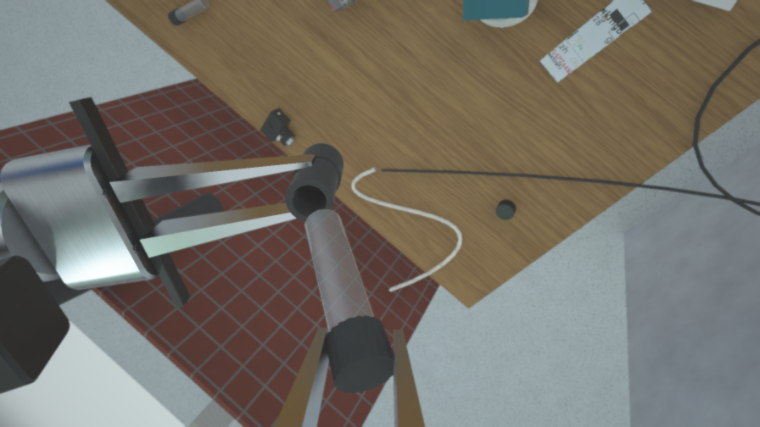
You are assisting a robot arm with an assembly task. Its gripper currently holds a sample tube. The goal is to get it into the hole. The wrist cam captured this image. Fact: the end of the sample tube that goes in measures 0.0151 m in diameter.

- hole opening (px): [309, 201]
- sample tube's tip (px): [322, 222]
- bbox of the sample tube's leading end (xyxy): [306, 209, 338, 234]
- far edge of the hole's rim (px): [304, 216]
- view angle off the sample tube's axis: 40 deg
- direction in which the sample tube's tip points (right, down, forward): [-0.28, -0.61, 0.74]
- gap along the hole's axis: 21.8 mm
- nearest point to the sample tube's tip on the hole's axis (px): [301, 221]
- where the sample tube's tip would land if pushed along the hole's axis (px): [327, 201]
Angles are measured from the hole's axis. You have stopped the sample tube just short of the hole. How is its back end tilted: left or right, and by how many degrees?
Right, 19°
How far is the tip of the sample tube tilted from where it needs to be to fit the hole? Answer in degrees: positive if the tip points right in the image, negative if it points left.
-19°
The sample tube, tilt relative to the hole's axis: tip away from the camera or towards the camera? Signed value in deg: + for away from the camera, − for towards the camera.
-8
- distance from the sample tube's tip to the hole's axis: 8.7 mm
